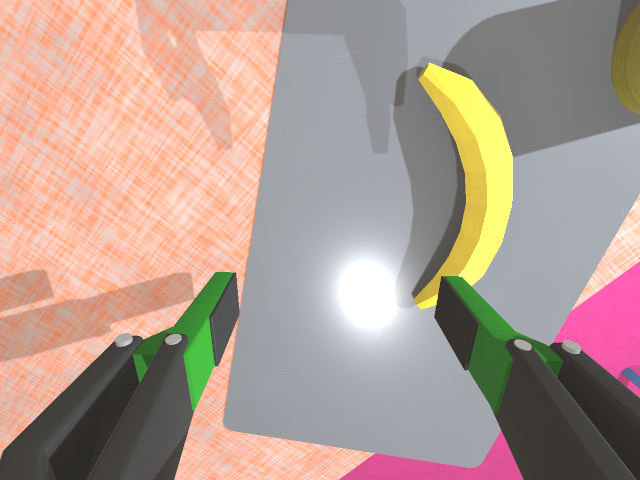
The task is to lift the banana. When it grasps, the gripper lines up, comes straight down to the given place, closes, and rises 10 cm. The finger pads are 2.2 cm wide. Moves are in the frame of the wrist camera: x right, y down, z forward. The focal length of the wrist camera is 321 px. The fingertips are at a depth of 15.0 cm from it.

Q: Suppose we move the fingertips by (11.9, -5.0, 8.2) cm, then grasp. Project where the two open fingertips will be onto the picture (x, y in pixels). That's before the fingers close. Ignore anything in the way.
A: (432, 205) and (560, 208)

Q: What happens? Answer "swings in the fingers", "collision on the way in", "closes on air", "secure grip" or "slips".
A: secure grip
